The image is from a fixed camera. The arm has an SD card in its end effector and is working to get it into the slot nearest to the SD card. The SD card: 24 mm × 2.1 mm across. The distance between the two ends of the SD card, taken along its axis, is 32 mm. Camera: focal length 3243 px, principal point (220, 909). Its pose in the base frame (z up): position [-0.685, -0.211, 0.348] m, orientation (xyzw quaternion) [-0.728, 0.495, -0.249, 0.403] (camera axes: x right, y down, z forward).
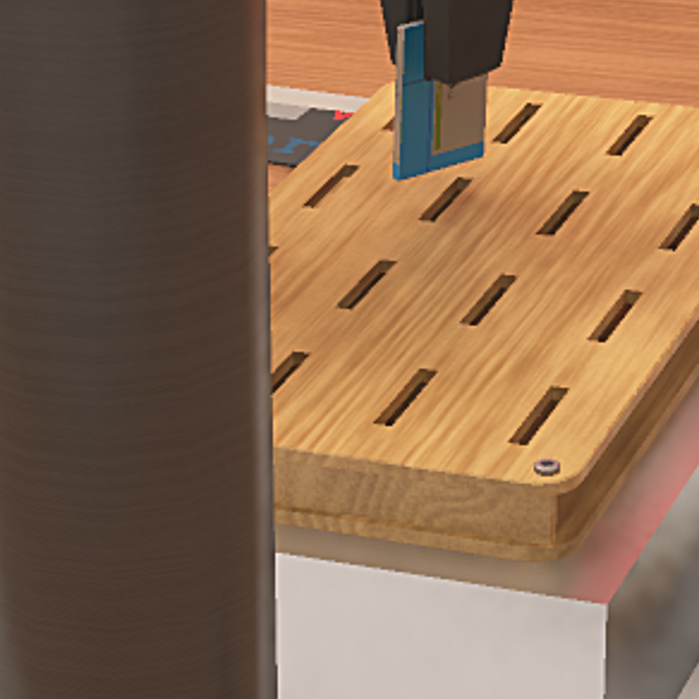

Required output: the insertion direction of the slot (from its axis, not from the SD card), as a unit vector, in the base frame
[0.00, 0.00, -1.00]
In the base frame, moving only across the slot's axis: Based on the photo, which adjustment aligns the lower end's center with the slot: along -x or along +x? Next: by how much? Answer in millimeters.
+x, 1.1 mm
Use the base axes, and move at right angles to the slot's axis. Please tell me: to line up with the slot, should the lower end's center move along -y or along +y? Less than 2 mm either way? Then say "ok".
ok
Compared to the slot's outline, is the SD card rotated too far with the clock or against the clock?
with
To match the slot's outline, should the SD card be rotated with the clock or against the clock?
against
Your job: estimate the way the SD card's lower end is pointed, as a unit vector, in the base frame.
[-0.04, 0.03, -1.00]
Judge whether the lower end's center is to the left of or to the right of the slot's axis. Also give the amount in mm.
left, 1.6 mm
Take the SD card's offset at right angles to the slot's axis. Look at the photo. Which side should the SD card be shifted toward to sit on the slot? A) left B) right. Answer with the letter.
B
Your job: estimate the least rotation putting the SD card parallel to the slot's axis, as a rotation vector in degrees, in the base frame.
[-2, -2, 0]
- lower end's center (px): (438, 168)
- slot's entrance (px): (445, 199)
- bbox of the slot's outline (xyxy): [416, 177, 474, 222]
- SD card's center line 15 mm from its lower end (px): (441, 97)
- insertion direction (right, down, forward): [0.04, 0.83, 0.55]
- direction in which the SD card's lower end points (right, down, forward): [0.00, 0.85, 0.53]
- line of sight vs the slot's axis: 69°
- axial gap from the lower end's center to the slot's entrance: 7.1 mm
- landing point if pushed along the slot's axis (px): (438, 200)
